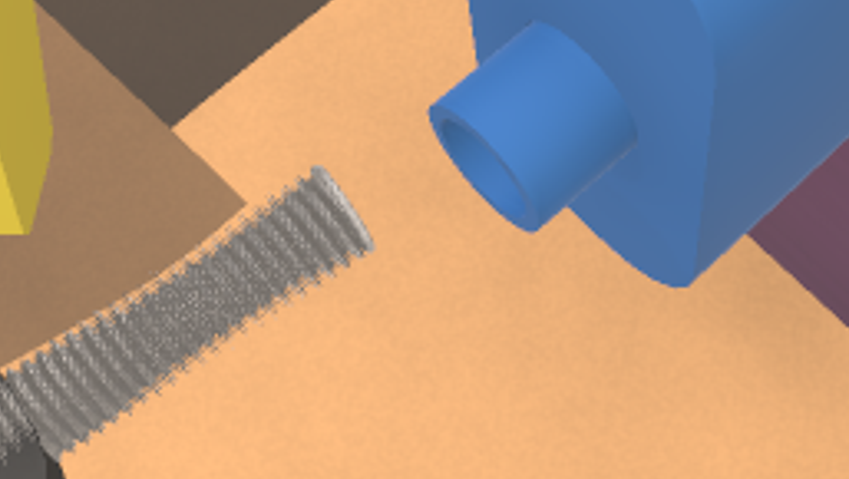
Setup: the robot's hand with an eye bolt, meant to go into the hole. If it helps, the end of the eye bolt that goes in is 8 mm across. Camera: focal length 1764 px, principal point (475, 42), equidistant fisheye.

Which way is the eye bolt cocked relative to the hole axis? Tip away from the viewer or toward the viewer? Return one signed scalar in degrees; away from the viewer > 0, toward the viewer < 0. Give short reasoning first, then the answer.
If it were straight, the eye bolt would be seen about 80° from end-on
It's seen about 85° from end-on
Its rear end leans 85 - 80 = 5° away from the viewer, so its tip points toward the viewer
So: -5
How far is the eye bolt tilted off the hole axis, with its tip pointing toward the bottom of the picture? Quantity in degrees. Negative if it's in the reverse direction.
6
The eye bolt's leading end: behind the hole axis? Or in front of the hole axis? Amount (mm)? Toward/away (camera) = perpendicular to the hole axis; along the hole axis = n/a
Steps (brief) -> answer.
Tip at (347, 206), hole at (483, 169)
Gap along the axis ≈ 7.5 mm
Pushed straight in, it lands at (423, 143)
Its miss has a component of 29.0 px away from the viewer
Scale that way ≈ 3.33 px/mm
Offset = 29.0 / 3.33 = 8.7 mm
So: behind, 8.7 mm
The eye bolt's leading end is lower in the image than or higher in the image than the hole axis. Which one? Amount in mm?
higher, 4.2 mm
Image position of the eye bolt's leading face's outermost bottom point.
(376, 249)
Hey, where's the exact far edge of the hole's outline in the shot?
(470, 178)
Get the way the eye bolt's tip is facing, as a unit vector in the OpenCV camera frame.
[0.82, -0.54, 0.20]
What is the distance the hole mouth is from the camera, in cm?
12.3 cm
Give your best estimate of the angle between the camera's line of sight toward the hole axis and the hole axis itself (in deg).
76°
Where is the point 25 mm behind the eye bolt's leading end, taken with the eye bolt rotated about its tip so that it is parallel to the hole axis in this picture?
(83, 423)
